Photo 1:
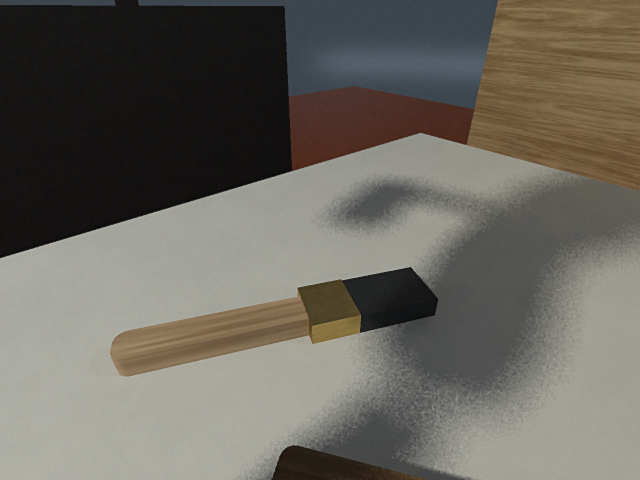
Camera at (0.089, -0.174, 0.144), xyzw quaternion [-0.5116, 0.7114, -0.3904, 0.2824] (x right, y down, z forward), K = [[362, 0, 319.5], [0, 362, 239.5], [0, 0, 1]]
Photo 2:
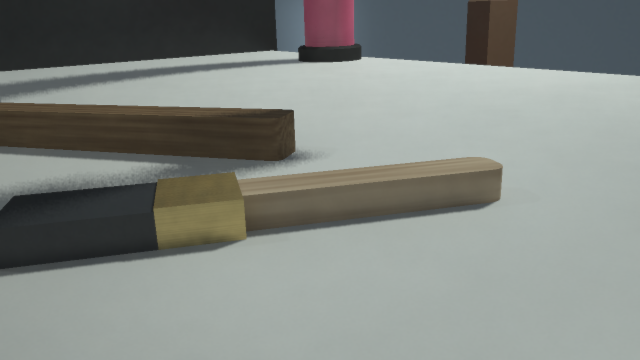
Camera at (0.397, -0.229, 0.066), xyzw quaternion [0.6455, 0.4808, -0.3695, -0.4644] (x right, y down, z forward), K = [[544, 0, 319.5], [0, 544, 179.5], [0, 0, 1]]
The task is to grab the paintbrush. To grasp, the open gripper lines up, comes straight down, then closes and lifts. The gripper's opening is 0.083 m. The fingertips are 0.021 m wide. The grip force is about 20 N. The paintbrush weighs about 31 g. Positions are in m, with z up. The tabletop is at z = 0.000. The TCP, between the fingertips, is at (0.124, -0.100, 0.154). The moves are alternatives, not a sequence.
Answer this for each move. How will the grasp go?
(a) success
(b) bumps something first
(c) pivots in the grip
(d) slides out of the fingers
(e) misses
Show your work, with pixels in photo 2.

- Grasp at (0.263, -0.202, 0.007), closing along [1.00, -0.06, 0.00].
Open fingertips: (272, 192) and (323, 318)
Their height above the table: 0.007 m
Way in: a finger hits the paintbrush at (236, 177).
Answer: b

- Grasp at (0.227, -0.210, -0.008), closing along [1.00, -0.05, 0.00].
Open fingertips: (238, 202) and (261, 303)
Their height above the table: -0.008 m
Way in: a finger hits the table at (300, 274).
Answer: b

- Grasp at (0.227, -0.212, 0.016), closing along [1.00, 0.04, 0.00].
Open fingertips: (219, 147) and (262, 218)
Their height above the table: 0.016 m
Way in: clear.
Between the pads: nothing. They close 0.003 m short of it.
Answer: e

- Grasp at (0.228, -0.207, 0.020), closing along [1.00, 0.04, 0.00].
Open fingertips: (231, 138) and (282, 204)
Their height above the table: 0.020 m
Way in: clear.
Between the pads: nothing. They close 0.007 m short of it.
Answer: e

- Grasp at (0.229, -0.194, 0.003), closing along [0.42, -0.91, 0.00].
Open fingertips: (178, 244) and (380, 182)
Their height above the table: 0.003 m
Way in: a finger hits the paintbrush at (154, 204).
Answer: b
